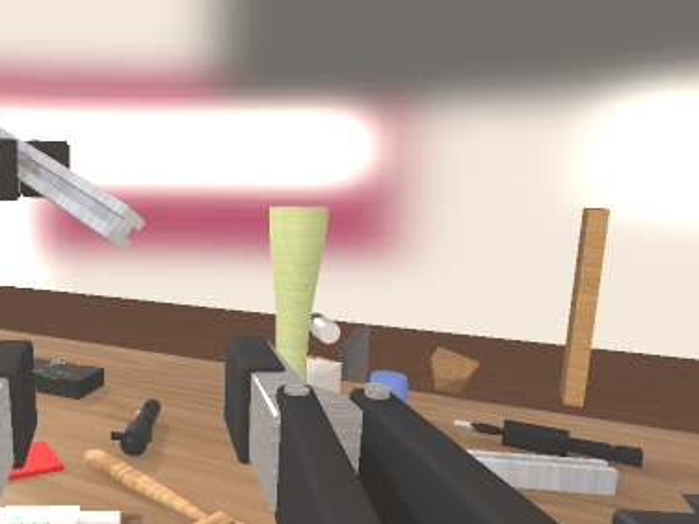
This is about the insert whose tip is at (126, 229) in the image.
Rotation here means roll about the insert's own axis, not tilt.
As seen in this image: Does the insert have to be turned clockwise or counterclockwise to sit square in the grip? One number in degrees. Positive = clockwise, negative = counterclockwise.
-30
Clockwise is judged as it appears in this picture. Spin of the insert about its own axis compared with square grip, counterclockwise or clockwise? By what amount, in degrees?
30 deg clockwise
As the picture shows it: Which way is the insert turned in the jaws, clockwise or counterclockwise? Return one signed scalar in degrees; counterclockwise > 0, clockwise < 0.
-30
